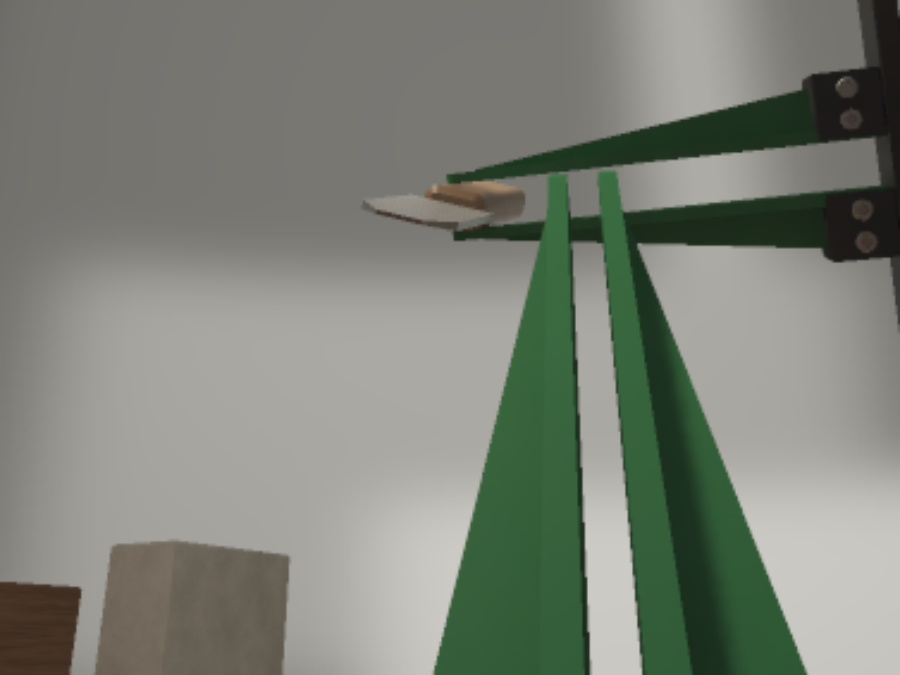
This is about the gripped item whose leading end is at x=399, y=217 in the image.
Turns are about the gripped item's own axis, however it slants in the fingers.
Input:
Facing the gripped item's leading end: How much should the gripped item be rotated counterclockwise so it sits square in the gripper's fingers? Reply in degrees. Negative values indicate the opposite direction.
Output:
19
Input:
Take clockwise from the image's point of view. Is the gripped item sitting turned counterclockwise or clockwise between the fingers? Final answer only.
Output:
clockwise
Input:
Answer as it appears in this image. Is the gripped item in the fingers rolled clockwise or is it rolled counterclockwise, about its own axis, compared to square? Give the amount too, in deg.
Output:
clockwise, 19 degrees
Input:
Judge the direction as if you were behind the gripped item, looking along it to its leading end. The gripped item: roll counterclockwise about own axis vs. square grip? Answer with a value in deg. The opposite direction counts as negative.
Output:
19
